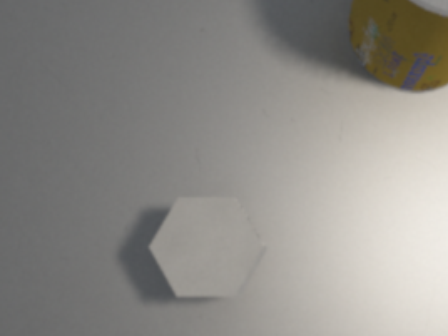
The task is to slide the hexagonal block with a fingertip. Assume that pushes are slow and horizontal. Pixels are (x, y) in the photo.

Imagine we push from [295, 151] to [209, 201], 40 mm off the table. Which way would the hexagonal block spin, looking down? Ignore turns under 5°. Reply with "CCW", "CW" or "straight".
CCW
